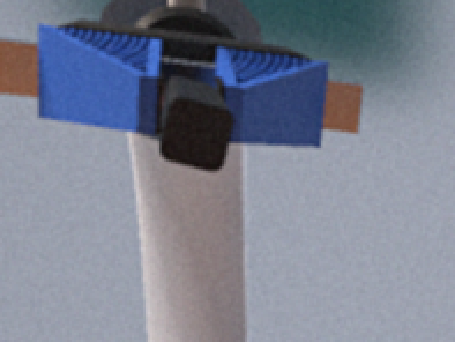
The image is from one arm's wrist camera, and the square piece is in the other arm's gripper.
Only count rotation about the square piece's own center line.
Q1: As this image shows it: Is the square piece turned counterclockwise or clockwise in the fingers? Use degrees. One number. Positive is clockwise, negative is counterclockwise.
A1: 9
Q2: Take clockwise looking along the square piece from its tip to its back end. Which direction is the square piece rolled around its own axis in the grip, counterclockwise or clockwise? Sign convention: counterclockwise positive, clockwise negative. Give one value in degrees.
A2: -9
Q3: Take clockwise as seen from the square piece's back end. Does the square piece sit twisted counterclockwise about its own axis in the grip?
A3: yes
